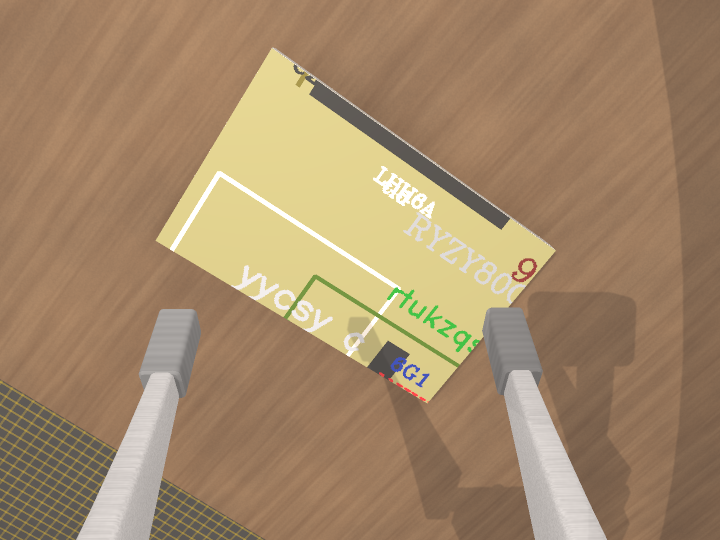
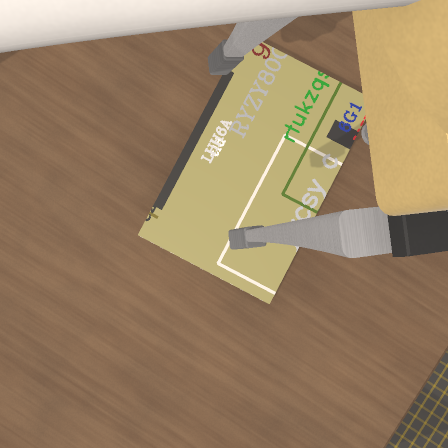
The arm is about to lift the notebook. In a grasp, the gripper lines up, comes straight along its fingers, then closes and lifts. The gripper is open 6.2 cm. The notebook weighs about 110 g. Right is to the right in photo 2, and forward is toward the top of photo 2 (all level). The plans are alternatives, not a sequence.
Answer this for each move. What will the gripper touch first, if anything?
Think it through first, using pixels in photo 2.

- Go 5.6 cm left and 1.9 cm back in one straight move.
Path of the gripper's tip: (228, 151) to (87, 199)
Height above the table: 12.1 cm to 12.1 cm
Nothing is in the way.
Answer: Nothing

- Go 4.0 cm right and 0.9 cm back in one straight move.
Path of the gripper's tip: (228, 151) to (328, 174)
Height above the table: 12.1 cm to 12.1 cm
Nothing is in the way.
Answer: Nothing

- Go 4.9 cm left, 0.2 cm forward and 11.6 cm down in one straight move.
Path of the gripper's tip: (228, 151) to (146, 179)
Height above the table: 12.1 cm to 0.5 cm
After 11.9 cm, a finger hits the notebook at (161, 231).
Answer: The notebook

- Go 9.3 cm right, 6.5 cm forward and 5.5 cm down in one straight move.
Path of the gripper's tip: (228, 151) to (414, 39)
Height above the table: 12.1 cm to 6.6 cm
Nothing is in the way.
Answer: Nothing
